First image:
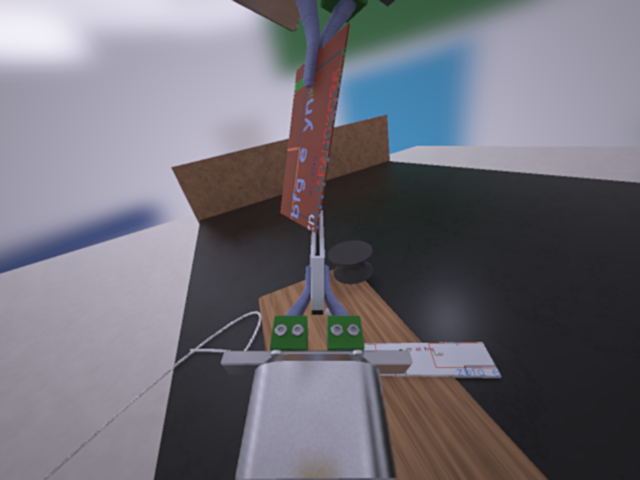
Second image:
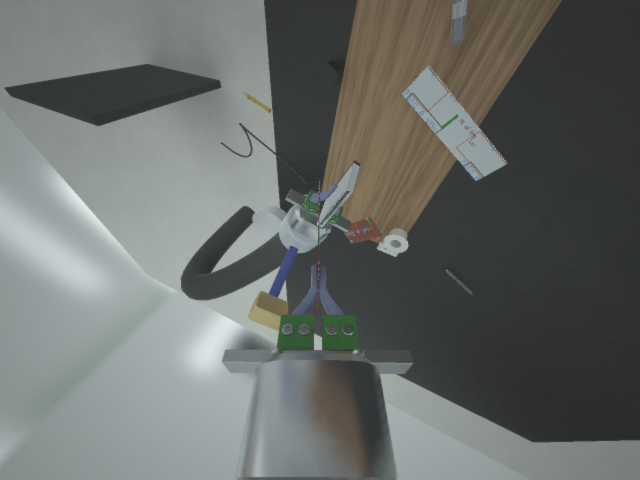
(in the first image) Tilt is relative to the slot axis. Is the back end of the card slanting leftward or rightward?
It slants rightward.

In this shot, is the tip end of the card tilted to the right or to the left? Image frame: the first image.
It's tilted to the left.

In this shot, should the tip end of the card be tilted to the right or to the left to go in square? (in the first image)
It should be tilted to the right.

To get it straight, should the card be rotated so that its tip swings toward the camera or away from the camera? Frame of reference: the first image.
Away from the camera

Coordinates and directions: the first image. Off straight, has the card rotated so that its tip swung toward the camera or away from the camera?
Toward the camera

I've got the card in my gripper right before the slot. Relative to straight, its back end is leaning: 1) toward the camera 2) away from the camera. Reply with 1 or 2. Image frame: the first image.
2

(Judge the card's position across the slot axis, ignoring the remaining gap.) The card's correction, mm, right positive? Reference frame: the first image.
12.8 mm
